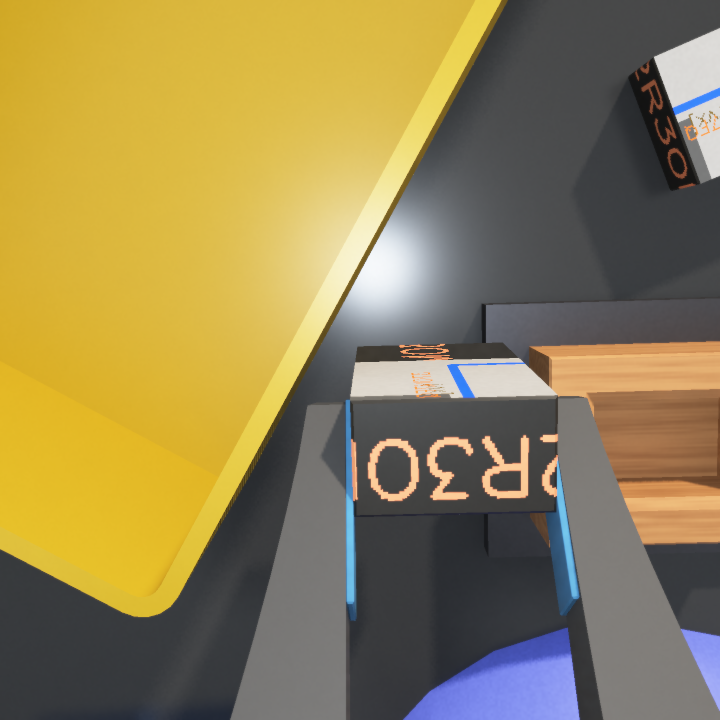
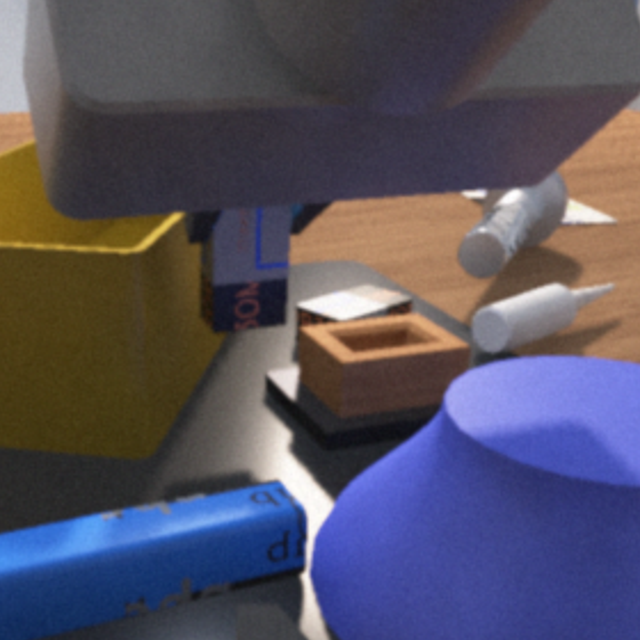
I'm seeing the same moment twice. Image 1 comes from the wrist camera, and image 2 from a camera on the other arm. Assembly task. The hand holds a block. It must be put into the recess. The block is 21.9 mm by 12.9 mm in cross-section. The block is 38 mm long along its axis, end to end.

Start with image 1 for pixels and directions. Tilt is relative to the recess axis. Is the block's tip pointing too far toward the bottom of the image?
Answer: No
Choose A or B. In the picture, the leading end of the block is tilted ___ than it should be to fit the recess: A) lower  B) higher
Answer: B
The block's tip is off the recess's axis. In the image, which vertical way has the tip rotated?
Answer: Up
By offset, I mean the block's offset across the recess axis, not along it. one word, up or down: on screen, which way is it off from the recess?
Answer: up
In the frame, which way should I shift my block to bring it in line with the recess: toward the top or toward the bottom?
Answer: bottom
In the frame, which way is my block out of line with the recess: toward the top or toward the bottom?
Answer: top
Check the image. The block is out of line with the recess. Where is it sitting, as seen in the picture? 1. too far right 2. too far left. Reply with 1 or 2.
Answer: 2
